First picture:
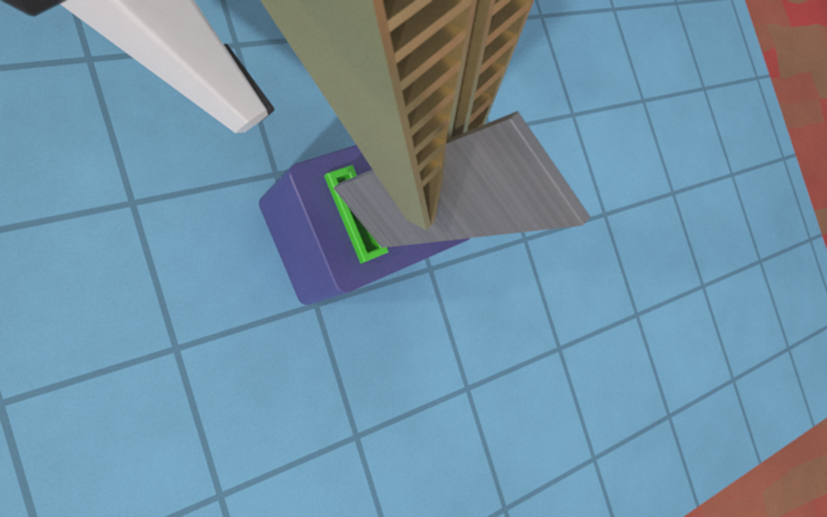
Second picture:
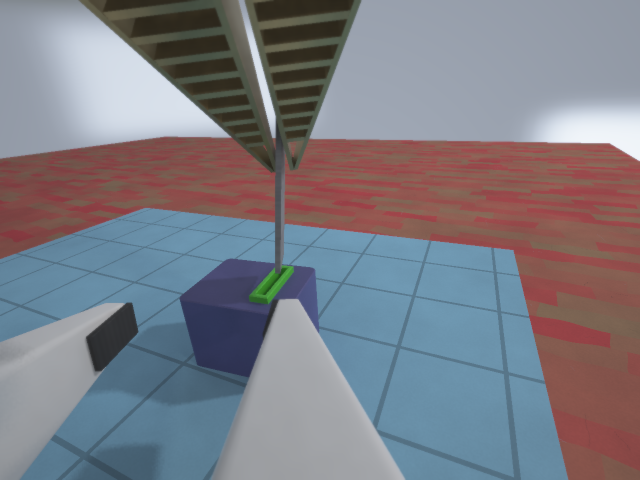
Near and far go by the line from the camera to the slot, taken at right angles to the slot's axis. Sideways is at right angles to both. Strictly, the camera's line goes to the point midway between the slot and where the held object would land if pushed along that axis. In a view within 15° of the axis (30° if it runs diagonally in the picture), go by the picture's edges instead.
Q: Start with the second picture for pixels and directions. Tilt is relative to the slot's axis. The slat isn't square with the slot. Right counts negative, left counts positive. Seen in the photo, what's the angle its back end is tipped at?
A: -6°
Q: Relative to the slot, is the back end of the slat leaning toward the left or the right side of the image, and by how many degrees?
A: Toward the right side, 6 degrees
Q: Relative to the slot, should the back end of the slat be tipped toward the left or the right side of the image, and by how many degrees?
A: Toward the left side, 6 degrees
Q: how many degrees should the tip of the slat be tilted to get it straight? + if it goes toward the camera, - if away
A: -4°
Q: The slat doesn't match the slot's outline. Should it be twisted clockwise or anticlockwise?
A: clockwise
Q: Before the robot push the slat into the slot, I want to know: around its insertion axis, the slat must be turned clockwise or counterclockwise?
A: Clockwise
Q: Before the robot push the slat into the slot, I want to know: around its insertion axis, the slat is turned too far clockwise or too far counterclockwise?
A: Too far counterclockwise
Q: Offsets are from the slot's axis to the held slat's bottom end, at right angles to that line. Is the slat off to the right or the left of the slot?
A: It's off to the right.
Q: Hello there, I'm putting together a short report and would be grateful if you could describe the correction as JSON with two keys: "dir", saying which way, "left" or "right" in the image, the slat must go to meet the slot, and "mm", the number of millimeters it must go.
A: {"dir": "left", "mm": 3.9}
